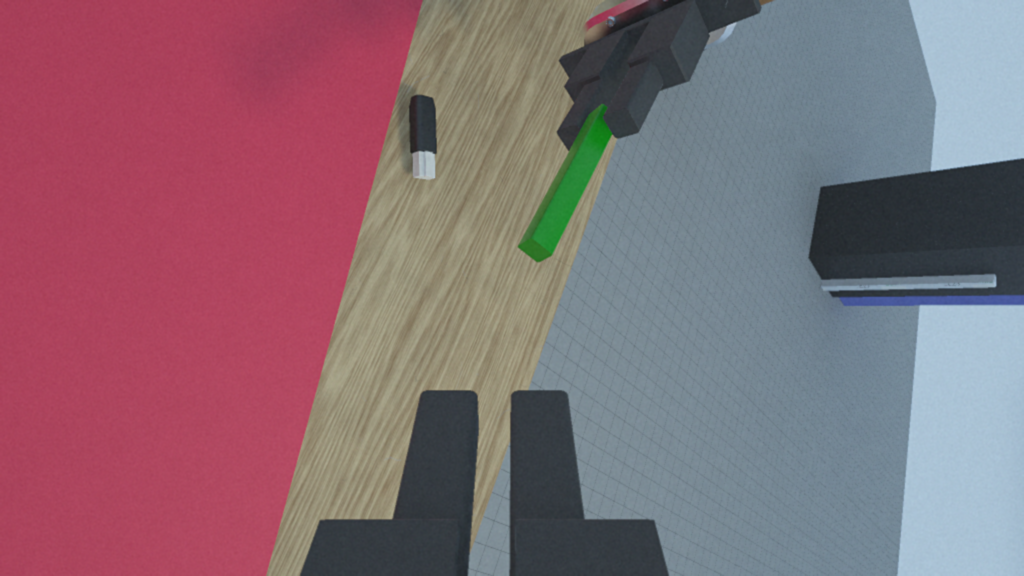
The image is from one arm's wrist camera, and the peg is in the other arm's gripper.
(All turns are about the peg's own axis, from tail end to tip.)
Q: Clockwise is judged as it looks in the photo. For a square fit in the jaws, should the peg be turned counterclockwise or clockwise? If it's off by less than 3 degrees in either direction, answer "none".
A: Clockwise
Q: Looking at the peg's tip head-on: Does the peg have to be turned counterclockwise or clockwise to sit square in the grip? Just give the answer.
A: Clockwise
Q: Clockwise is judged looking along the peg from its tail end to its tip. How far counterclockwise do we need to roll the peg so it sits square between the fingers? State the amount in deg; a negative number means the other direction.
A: 18.3
